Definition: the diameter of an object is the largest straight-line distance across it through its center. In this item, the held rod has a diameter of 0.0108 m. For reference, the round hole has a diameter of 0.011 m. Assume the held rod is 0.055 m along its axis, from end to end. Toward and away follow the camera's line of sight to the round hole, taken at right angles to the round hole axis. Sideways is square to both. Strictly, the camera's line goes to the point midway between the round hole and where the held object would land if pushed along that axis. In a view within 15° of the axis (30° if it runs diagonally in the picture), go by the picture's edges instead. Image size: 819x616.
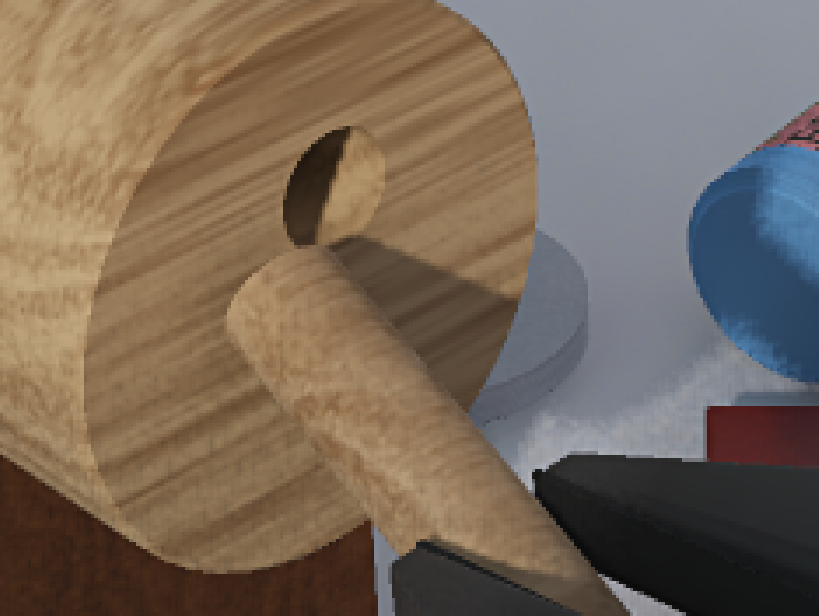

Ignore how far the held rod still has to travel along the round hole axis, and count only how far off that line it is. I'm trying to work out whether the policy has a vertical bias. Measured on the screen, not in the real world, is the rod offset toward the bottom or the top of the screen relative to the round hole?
Bottom

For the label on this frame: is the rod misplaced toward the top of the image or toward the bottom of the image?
Bottom

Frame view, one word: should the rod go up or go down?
up

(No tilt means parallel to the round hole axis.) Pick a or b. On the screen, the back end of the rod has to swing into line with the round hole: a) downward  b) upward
b

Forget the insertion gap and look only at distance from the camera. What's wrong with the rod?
Too close to the camera.

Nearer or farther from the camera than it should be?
nearer

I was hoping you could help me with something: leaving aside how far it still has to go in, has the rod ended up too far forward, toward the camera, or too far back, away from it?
forward
